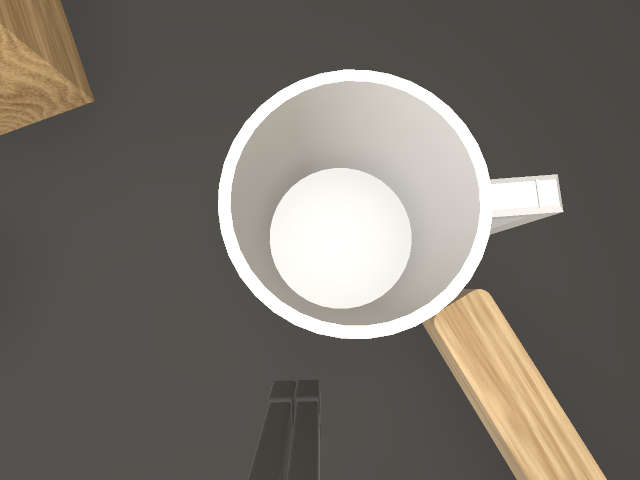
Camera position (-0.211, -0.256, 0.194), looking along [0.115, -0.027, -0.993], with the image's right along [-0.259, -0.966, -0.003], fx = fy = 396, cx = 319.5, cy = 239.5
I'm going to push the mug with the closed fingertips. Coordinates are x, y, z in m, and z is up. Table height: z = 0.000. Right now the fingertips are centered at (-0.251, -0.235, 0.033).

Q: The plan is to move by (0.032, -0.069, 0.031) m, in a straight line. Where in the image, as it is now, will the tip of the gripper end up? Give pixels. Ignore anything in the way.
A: (469, 272)

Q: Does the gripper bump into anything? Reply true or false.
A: true

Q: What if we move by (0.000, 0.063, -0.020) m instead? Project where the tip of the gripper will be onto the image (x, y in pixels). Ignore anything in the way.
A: (160, 424)

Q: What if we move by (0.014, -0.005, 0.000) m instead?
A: (300, 360)

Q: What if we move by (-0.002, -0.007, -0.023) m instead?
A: (315, 384)

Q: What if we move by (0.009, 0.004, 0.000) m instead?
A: (281, 380)

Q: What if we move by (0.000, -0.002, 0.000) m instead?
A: (301, 398)
